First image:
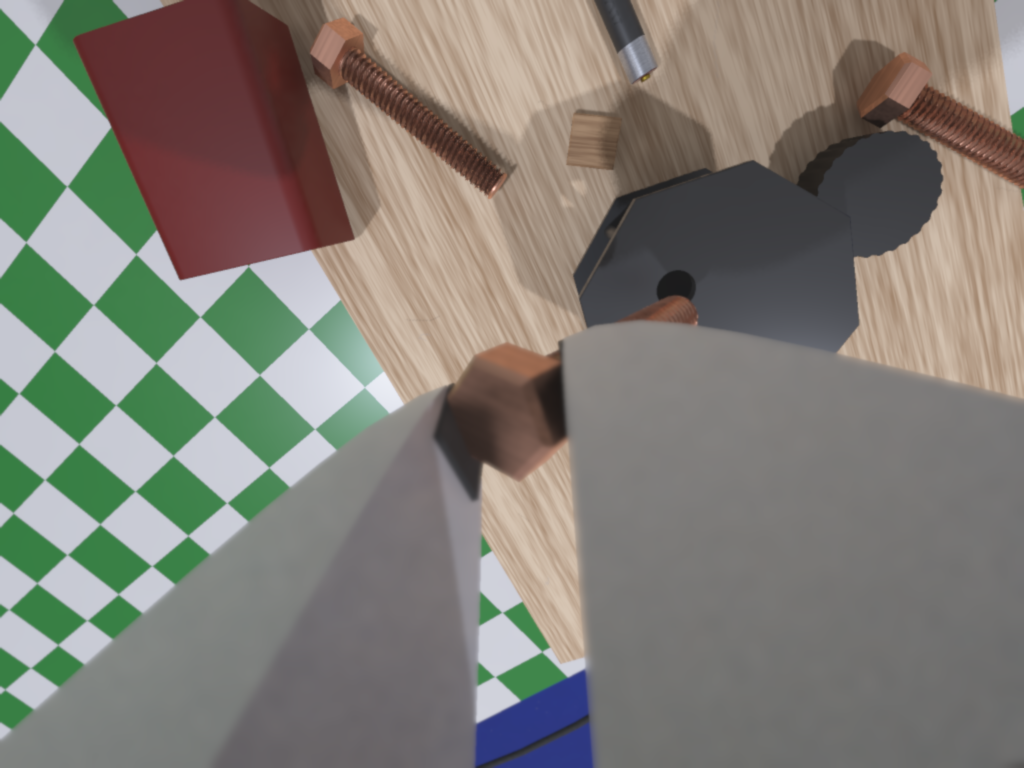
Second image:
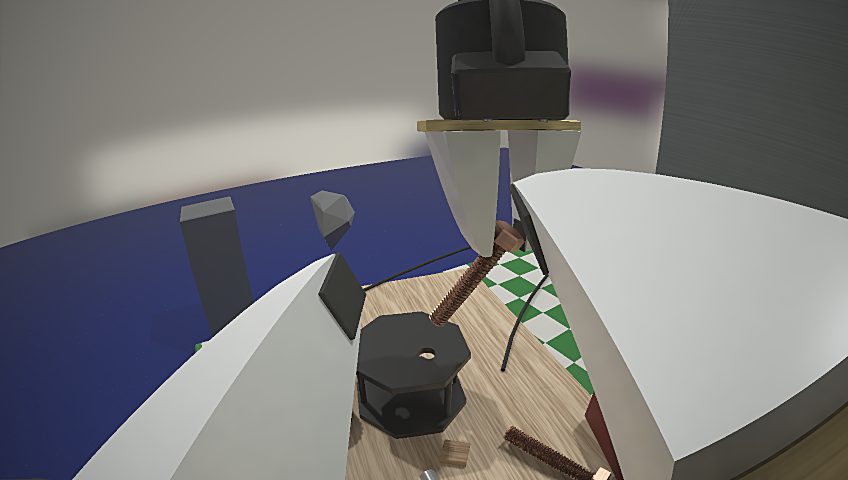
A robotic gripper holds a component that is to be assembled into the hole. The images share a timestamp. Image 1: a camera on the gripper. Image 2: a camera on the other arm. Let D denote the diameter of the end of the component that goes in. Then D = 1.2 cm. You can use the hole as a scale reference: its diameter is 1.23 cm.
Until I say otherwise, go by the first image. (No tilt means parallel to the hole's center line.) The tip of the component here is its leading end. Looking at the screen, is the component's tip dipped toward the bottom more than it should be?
No

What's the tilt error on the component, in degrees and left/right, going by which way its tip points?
33° right

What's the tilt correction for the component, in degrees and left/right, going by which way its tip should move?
33° left

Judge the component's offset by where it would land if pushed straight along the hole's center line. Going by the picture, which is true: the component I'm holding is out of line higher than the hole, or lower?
lower

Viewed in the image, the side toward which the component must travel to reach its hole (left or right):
Right

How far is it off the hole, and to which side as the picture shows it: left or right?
5.7 mm to the left

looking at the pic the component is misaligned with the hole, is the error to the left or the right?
to the left
